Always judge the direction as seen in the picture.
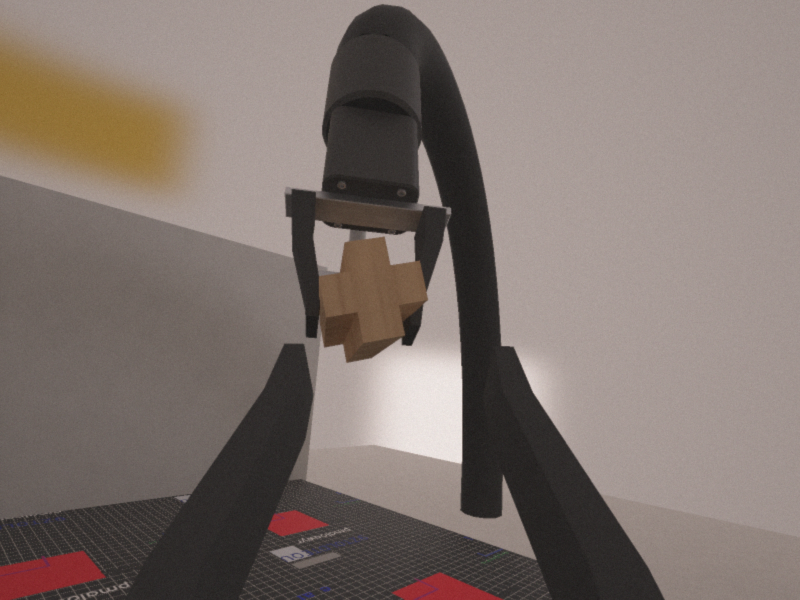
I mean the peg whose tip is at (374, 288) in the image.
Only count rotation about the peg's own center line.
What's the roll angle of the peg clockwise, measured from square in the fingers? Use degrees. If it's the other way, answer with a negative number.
-15
